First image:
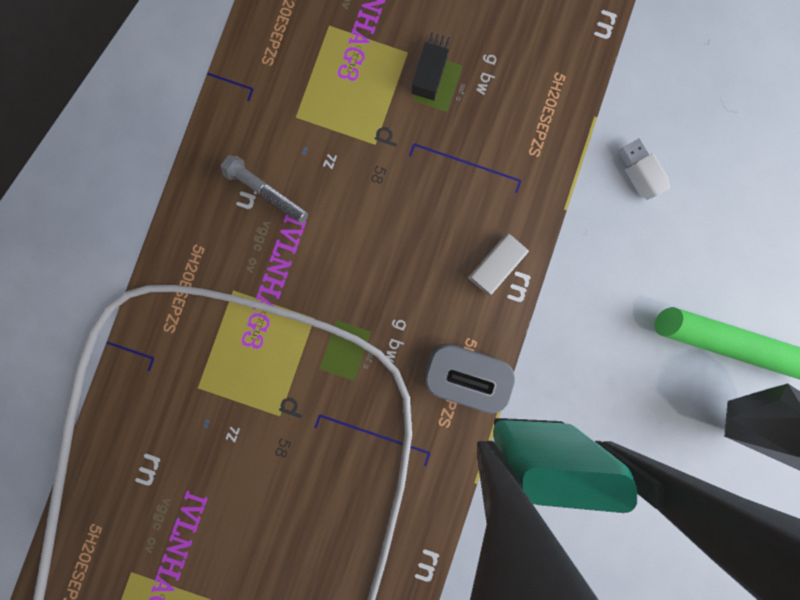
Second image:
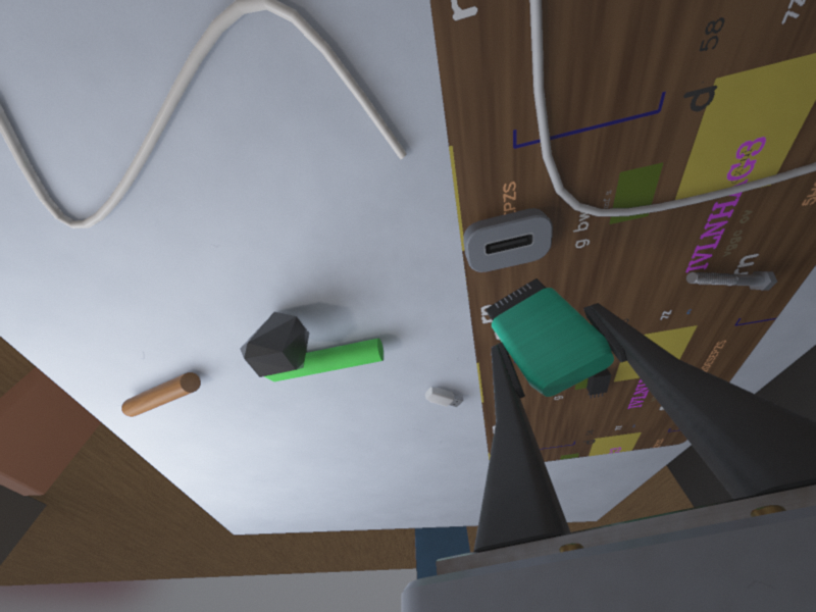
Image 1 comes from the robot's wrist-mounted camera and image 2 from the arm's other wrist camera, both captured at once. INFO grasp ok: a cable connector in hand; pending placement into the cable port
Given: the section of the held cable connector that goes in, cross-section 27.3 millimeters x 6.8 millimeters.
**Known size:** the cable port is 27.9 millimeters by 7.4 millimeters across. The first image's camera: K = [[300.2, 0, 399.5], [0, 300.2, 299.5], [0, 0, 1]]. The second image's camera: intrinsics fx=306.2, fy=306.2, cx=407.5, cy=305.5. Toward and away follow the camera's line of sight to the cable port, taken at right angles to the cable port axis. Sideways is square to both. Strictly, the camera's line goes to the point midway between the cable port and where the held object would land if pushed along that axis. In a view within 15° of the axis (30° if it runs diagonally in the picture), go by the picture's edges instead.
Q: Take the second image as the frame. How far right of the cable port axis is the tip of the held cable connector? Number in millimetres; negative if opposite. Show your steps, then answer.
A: Tip at (512, 297), cable port at (508, 244)
Gap along the axis ≈ 50.7 mm
Pushed straight in, it lands at (487, 245)
Its miss has a component of 19.5 px left
Scale that way ≈ 1.78 px/mm
Offset = 19.5 / 1.78 = 11.0 mm
=> -11.0
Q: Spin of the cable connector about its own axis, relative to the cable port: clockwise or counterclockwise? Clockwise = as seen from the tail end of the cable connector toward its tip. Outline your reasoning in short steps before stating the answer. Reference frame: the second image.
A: Across its tip, its midline runs from (487, 313) to (539, 281)
Matched to the cable port, that would run from (485, 307) to (540, 288)
So it's rolled about 18° counterclockwise
=> Counterclockwise
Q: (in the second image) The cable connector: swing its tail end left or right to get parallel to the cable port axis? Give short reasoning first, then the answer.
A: Tip at (512, 297)
30 mm back along its center line: (549, 341)
If it were straight, that would be at (535, 344)
The difference has a component of 13.5 px right
At about 2.69 px/mm, that's 13.5 / 2.69 = 5.0 mm
Its tail end leans asin(5.0 / 30) = 10° that way, so its tip points left
=> Left
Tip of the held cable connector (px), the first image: (528, 427)
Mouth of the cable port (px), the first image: (470, 382)
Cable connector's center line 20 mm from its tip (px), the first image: (544, 447)
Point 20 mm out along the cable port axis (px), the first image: (480, 391)
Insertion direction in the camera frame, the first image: [-0.01, 0.03, 1.00]
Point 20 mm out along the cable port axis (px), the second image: (519, 261)
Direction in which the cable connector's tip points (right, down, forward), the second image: [-0.21, -0.59, 0.78]
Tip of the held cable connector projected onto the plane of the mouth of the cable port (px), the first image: (490, 392)
